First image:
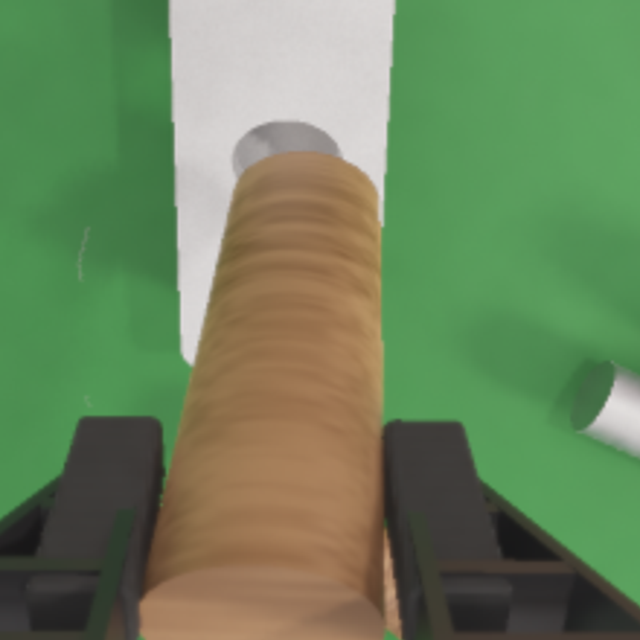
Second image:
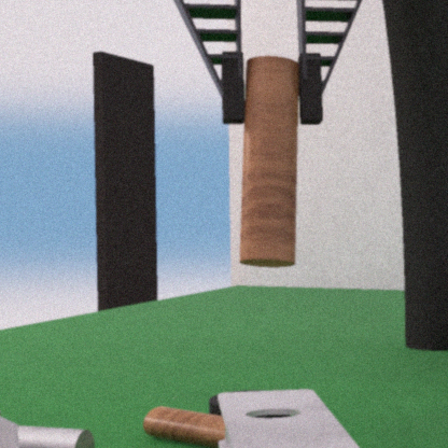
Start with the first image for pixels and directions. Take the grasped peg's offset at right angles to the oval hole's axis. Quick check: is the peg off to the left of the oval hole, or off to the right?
It's off to the right.

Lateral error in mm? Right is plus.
2.4 mm

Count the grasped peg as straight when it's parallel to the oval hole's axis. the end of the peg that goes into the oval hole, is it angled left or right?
right

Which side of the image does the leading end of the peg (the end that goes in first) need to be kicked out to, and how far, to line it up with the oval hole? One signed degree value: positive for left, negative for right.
4°

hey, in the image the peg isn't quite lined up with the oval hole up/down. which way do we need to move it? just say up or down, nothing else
down

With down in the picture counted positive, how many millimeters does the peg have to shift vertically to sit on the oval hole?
3.0 mm

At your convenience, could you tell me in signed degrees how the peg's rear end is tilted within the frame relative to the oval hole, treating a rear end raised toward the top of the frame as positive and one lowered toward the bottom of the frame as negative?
-15°

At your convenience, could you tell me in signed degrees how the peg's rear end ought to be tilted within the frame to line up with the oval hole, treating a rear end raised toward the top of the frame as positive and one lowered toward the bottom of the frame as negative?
+15°

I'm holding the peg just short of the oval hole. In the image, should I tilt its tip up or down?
Down
